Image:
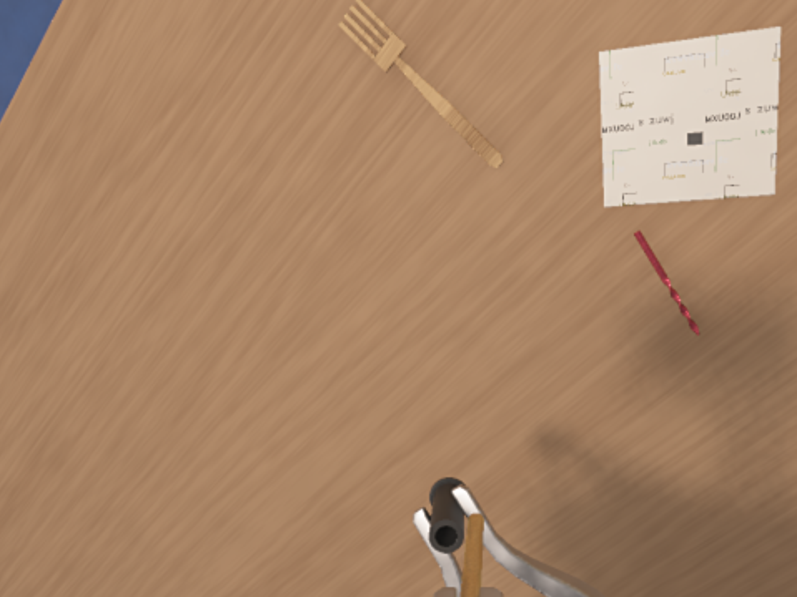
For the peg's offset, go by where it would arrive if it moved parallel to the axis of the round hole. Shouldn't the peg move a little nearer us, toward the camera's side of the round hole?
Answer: No

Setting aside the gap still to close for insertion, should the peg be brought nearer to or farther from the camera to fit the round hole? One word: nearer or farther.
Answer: farther

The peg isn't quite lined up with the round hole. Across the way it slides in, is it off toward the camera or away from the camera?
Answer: toward

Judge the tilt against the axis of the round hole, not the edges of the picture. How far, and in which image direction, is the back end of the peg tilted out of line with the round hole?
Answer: 2.7° to the left

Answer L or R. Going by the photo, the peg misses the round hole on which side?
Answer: R

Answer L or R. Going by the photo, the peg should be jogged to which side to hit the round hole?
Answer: L
